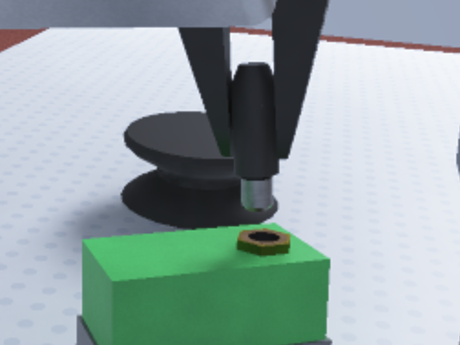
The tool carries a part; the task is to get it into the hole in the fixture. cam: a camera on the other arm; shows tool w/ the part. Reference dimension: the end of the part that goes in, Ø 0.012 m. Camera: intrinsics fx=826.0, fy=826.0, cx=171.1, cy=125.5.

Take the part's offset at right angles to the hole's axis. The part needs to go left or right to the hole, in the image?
Right
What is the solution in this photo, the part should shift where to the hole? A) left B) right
B
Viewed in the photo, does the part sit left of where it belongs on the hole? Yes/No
Yes
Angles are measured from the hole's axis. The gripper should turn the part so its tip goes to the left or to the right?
So the tip goes to the left.
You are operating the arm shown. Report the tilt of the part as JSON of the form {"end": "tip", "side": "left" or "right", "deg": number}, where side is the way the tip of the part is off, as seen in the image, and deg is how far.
{"end": "tip", "side": "right", "deg": 4}
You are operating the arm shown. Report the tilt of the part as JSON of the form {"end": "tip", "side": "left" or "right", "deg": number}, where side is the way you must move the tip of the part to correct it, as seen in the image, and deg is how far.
{"end": "tip", "side": "left", "deg": 4}
